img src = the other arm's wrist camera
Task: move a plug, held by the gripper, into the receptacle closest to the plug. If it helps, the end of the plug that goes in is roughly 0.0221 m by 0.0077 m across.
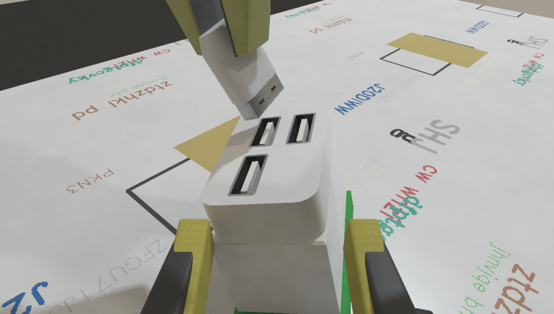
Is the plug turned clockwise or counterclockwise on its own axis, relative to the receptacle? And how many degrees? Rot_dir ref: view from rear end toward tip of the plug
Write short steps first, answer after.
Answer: Across its tip, its midline runs from x=258, y=105 to x=272, y=102
Matched to the receptacle, that would run from x=257, y=107 to x=273, y=100
So it's rolled about 21° clockwise
Answer: 21 deg clockwise
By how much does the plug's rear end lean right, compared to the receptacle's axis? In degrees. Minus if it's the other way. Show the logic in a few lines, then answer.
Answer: Tip at x=265, y=104
30 mm back along its center line: x=227, y=39
If it were straight, that would be at x=247, y=32
The difference has a component of 21.5 px left
At about 2.65 px/mm, that's 21.5 / 2.65 = 8.1 mm
Its rear end leans asin(8.1 / 30) = 16° that way, so its tip points right
Answer: -16
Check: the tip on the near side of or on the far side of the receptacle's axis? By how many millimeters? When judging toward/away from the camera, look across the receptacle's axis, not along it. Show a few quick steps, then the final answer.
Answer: Tip at x=265, y=104, receptacle at x=265, y=131
Gap along the axis ≈ 11.3 mm
Pushed straight in, it lands at x=271, y=127
Its miss has a component of 2.1 px to the far side
Scale that way ≈ 1.11 px/mm
Offset = 2.1 / 1.11 = 1.9 mm
Answer: 1.9 mm to the far side
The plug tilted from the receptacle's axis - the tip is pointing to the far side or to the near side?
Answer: Near side
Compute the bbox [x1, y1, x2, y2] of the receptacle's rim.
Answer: [250, 117, 279, 146]
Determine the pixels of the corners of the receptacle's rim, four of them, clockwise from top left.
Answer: x=262, y=118, x=279, y=117, x=269, y=144, x=250, y=146
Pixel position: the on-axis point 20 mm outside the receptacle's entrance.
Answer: x=254, y=88
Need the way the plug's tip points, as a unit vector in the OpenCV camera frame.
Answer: [0.47, 0.76, 0.46]
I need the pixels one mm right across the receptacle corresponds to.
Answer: 2.3
